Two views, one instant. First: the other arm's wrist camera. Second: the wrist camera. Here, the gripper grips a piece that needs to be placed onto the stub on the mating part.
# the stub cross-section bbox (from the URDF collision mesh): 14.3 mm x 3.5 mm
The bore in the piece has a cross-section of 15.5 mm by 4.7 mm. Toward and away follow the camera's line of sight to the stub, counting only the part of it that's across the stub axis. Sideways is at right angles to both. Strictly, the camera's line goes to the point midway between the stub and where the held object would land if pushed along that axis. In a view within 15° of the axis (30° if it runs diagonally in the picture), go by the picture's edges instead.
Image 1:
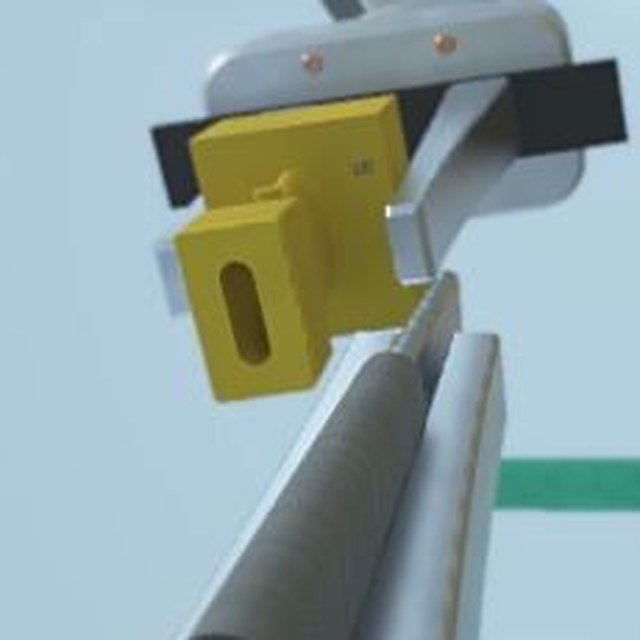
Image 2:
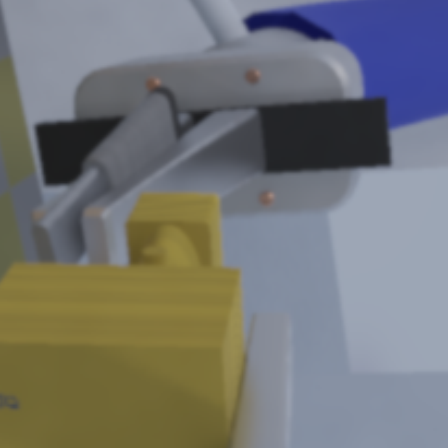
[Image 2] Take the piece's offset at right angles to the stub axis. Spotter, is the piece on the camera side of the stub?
Yes
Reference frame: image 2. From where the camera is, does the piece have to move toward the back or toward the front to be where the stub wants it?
back
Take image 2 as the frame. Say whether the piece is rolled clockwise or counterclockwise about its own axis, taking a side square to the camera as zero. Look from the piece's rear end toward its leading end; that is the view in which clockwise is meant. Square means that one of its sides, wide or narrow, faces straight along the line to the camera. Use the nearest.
Counterclockwise
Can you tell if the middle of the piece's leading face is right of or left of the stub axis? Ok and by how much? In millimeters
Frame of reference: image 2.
Right, 21 mm
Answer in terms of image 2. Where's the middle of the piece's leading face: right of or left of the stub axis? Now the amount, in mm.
Right, 21 mm
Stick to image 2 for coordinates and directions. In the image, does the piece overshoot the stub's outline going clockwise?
Yes.
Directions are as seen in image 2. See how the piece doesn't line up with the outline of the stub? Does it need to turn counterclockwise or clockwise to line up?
counterclockwise
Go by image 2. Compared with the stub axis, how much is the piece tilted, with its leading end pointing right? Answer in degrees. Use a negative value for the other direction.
-5
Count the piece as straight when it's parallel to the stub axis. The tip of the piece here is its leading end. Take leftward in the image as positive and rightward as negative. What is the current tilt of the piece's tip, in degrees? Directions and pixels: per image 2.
5°
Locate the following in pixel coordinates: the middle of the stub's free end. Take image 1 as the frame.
(449, 319)
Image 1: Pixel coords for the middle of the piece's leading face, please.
(245, 314)
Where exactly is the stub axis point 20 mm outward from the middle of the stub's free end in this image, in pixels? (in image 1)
(475, 267)
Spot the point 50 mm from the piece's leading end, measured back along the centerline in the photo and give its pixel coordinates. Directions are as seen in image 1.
(326, 212)
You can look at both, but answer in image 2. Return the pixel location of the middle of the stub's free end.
(46, 256)
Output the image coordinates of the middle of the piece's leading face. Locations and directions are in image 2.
(183, 252)
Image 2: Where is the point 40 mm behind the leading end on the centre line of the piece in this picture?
(132, 396)
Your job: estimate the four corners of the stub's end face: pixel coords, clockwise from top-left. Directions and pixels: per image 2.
(29, 225), (46, 224), (63, 287), (47, 287)
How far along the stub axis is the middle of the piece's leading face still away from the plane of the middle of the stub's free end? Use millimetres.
1 mm
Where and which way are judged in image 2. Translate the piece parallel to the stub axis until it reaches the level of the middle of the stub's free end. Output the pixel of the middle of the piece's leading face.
(185, 250)
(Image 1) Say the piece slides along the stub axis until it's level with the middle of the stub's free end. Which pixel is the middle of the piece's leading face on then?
(242, 316)
